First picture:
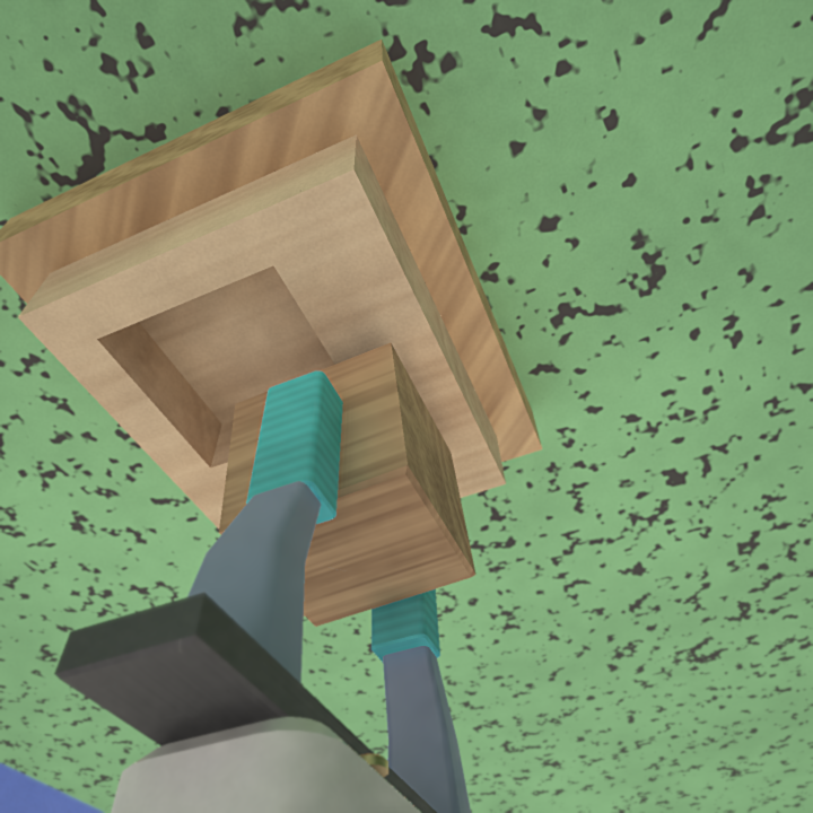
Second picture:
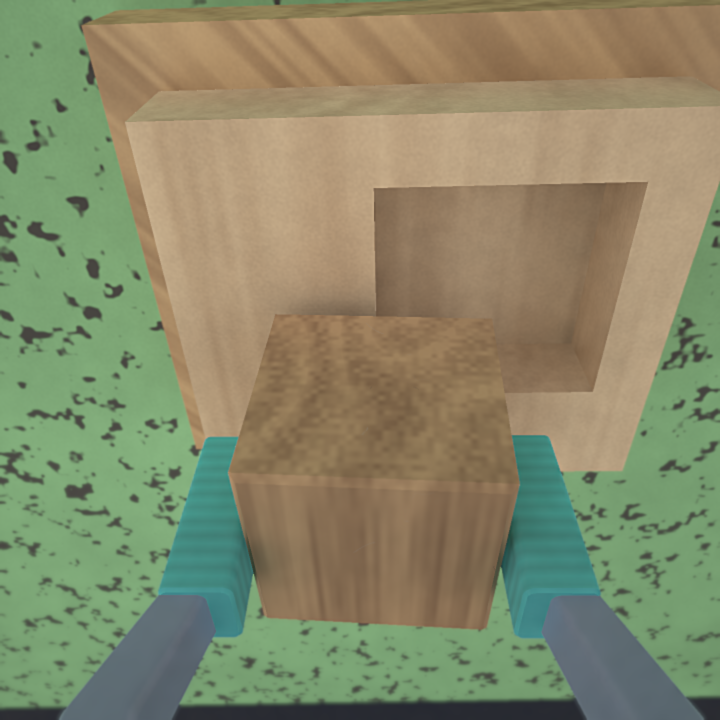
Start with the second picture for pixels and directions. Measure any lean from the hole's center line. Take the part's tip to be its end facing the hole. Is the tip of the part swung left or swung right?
It's swung right.
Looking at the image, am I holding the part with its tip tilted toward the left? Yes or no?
No
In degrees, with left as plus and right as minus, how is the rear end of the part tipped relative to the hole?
+4°
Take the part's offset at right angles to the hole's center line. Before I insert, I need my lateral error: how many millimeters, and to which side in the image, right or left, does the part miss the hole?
24.9 mm, left
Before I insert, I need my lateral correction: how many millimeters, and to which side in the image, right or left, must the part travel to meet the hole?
24.9 mm, right
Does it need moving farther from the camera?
No.
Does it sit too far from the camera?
Yes.
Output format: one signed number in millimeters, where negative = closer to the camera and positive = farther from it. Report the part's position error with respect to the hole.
15.3
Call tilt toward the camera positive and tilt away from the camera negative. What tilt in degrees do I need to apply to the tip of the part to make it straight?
-2°
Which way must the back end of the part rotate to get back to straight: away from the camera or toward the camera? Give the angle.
Toward the camera, 2°
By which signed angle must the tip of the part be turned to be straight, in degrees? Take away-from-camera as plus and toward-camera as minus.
+2°
